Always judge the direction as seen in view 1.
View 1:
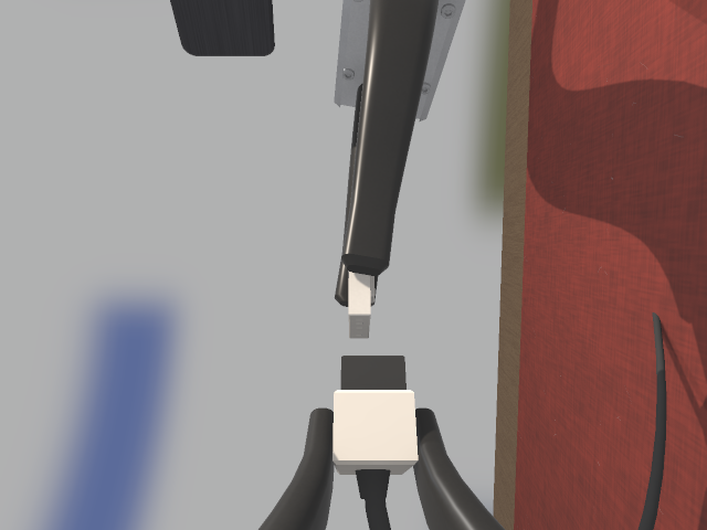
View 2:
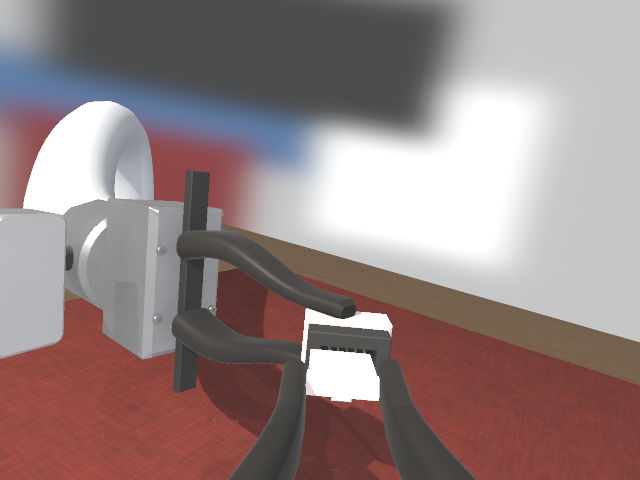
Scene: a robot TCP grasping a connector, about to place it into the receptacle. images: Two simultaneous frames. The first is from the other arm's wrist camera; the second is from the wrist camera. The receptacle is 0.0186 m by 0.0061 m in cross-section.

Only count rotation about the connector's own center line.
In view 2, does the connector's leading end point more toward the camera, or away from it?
Away

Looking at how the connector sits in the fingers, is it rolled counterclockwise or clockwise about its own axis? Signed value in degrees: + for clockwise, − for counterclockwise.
-6
